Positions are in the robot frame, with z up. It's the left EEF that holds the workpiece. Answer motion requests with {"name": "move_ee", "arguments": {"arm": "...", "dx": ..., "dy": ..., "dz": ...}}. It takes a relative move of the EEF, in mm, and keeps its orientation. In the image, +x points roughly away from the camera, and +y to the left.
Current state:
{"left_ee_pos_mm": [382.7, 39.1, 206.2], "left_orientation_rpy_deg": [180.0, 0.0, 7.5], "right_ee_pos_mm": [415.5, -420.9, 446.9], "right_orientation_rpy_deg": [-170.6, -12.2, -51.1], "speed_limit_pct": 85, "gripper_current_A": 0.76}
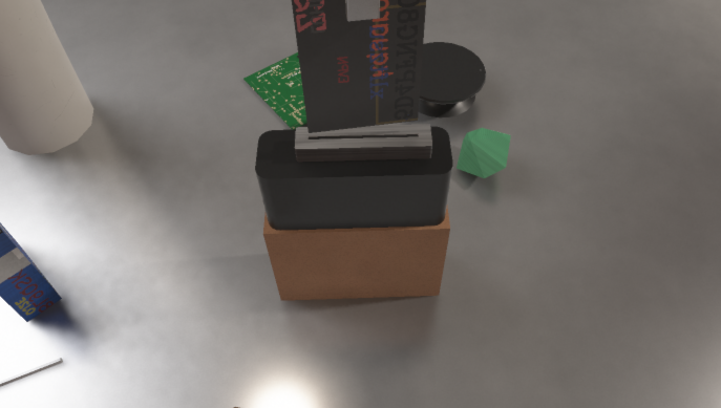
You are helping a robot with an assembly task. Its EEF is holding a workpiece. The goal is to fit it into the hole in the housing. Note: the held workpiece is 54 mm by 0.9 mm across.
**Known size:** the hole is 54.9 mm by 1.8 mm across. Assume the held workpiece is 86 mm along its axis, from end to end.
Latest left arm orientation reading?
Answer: [180.0, 0.0, 7.5]
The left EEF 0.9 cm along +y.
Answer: {"name": "move_ee", "arguments": {"arm": "left", "dx": 0.0, "dy": 9.0, "dz": 0.0}}
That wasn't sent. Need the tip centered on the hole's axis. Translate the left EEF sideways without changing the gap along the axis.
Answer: {"name": "move_ee", "arguments": {"arm": "left", "dx": 0.0, "dy": 0.1, "dz": 0.0}}
